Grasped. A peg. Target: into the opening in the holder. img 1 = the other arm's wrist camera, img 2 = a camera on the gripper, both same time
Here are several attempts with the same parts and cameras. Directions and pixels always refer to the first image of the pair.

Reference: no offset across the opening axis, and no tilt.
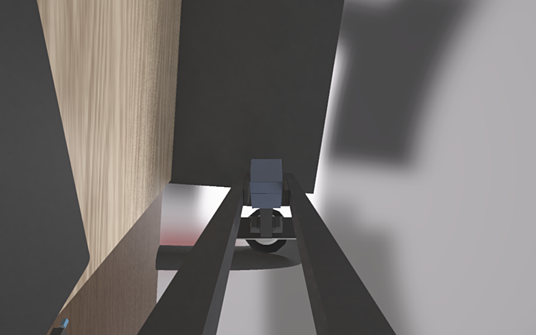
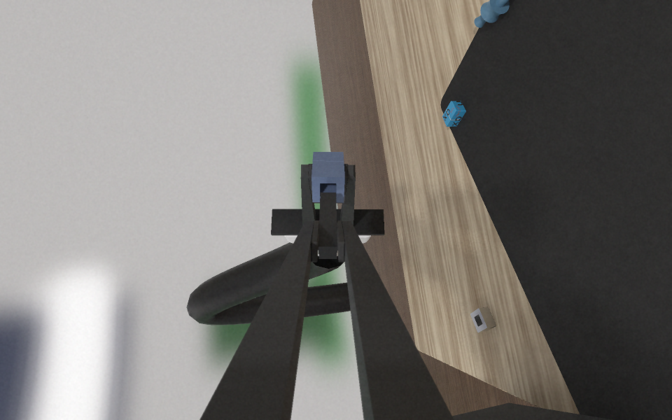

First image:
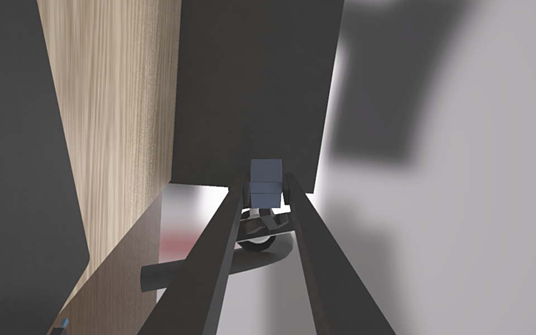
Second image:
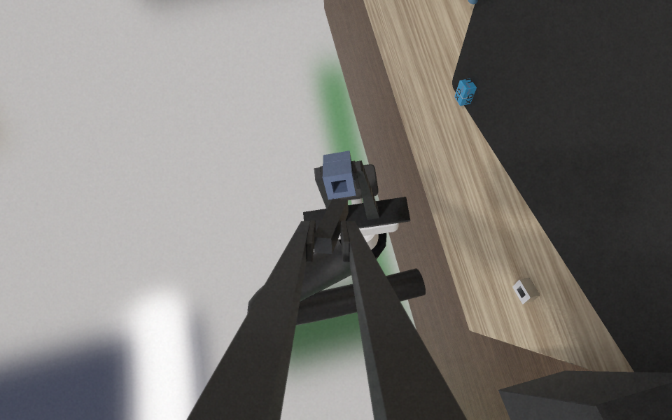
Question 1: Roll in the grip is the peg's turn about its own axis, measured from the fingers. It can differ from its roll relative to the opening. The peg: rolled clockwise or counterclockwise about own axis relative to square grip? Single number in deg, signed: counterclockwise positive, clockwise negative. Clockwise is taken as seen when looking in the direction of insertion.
+4

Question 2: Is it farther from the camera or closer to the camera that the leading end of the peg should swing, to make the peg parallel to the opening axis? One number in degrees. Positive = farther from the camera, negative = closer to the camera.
+15

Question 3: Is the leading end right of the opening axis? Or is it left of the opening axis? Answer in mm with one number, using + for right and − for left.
-1.1

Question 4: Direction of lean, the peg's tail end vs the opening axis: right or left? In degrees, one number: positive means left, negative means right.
-11

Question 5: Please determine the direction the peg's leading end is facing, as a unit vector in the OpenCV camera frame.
[-0.19, -0.46, -0.87]

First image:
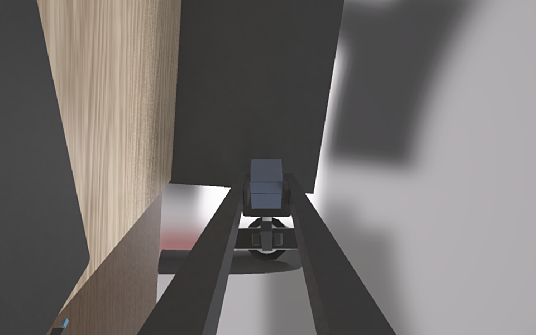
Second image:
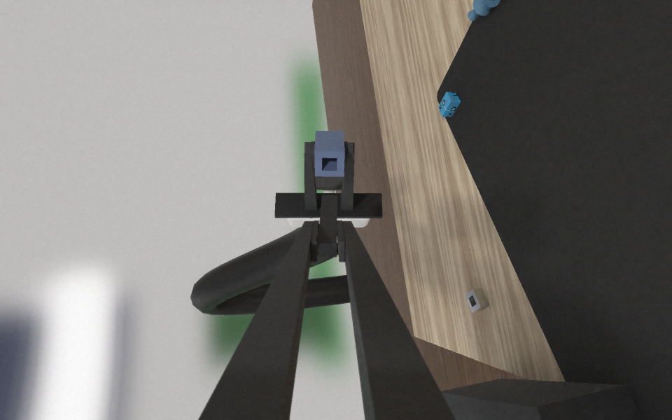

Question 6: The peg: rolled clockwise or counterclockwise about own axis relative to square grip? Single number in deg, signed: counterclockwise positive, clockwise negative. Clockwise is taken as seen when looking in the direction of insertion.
+1

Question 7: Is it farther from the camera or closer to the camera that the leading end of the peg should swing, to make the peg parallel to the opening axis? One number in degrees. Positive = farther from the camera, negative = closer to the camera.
+5

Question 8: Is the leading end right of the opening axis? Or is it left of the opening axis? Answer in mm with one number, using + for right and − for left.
-0.1

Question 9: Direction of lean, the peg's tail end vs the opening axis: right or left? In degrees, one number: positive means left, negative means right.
-2

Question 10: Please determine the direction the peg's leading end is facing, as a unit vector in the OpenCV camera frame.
[-0.03, -0.61, -0.79]

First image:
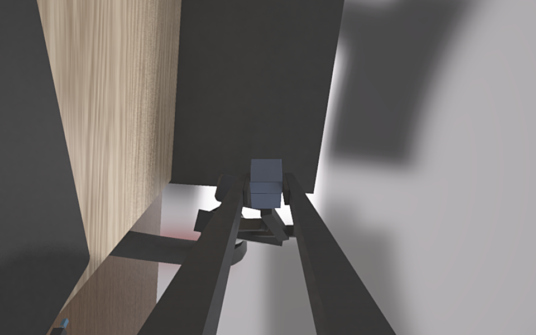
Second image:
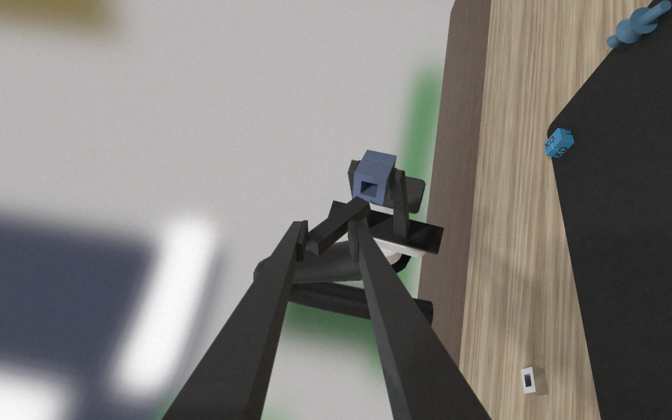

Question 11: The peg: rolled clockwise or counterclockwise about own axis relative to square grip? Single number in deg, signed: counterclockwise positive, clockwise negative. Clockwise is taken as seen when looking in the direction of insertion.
0

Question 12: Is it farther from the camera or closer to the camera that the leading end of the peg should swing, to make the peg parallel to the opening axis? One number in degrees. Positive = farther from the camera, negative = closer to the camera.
0

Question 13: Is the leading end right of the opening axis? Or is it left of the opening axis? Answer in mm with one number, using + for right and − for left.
-0.2

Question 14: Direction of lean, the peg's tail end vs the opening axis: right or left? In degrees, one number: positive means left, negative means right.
-21

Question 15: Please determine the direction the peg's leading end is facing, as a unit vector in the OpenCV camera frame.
[-0.35, -0.63, -0.69]

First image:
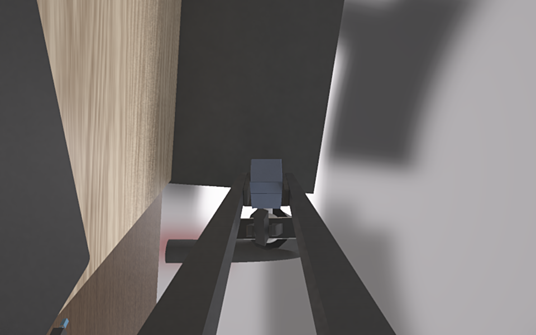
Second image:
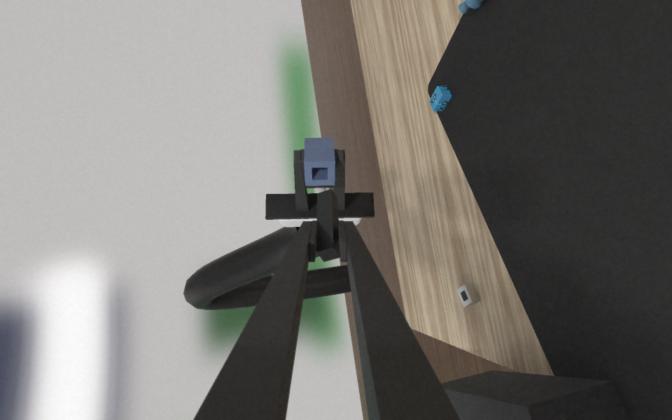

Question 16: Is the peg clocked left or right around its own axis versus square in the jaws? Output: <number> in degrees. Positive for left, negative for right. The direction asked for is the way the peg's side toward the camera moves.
+23

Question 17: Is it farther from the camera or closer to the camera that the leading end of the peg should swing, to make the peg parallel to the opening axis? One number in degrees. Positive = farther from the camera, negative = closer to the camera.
-2

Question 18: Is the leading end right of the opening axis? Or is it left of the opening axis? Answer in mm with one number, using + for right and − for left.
-3.7

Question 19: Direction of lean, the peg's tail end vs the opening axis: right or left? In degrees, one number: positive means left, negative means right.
-1

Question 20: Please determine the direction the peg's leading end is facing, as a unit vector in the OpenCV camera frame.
[-0.01, -0.70, -0.71]

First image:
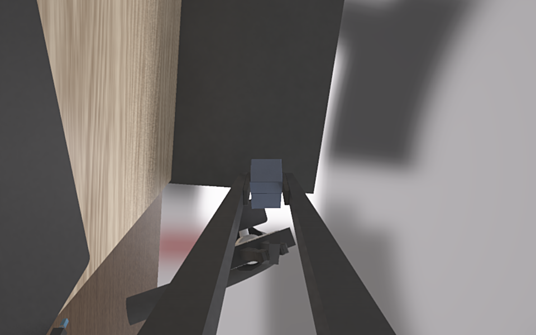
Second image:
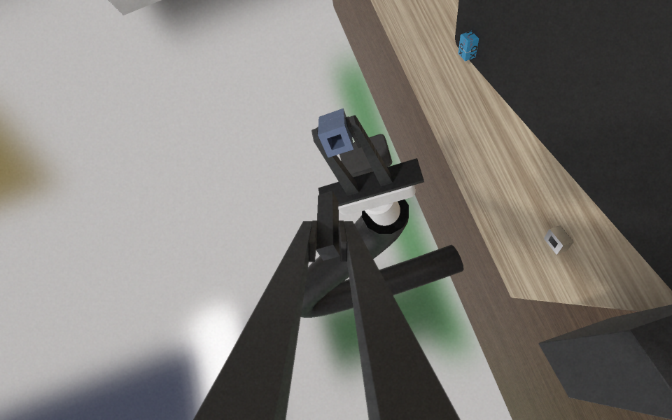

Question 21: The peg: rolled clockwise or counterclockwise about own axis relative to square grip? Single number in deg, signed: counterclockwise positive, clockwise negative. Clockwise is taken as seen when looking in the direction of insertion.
+23

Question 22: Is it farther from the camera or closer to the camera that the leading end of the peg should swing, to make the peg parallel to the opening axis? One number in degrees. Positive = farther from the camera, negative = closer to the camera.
0

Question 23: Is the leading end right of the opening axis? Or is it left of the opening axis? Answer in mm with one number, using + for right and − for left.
+6.4

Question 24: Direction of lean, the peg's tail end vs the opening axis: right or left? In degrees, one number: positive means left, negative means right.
0

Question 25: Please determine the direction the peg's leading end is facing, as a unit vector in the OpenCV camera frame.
[0.00, -0.68, -0.73]
